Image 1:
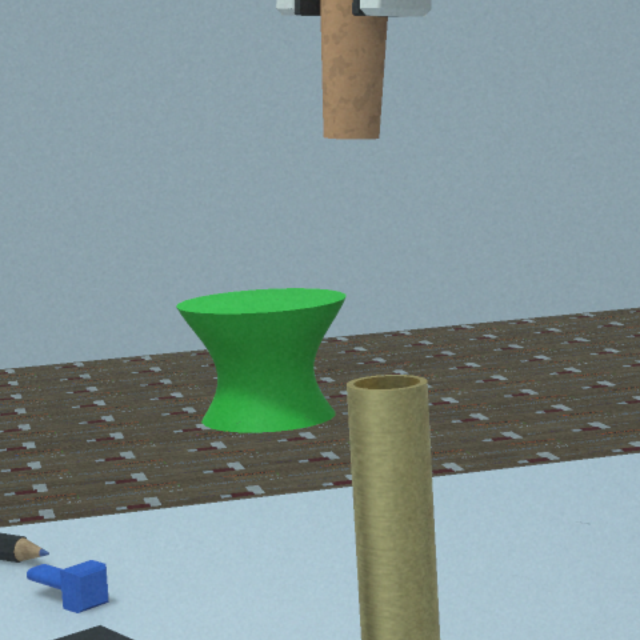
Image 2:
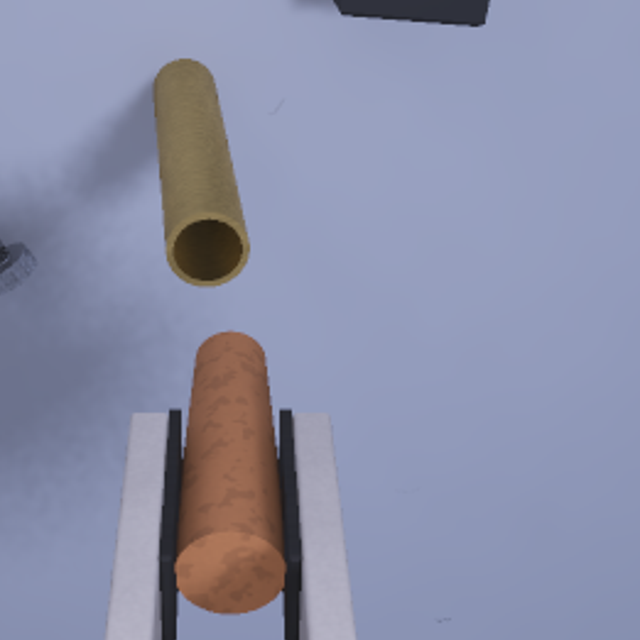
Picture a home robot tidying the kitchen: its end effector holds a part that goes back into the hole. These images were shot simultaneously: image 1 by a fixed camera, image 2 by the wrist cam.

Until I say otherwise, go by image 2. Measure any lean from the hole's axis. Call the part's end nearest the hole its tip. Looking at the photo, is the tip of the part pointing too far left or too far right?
It's pointing too far right.
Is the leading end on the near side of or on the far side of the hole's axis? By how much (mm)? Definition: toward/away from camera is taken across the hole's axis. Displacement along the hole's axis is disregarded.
Near side, 5.7 mm
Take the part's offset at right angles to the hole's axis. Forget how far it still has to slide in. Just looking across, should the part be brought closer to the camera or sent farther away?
farther away
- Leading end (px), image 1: (351, 137)
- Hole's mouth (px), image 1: (386, 382)
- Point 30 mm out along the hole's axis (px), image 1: (378, 220)
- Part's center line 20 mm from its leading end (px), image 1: (354, 23)
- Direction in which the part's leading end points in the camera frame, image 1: [-0.01, 0.99, 0.16]
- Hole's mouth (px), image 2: (207, 250)
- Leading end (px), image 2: (230, 360)
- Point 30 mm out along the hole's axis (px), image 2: (220, 339)
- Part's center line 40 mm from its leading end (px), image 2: (230, 559)
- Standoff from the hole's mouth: 45.3 mm
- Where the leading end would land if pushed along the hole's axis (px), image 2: (208, 221)
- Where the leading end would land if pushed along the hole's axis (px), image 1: (365, 388)
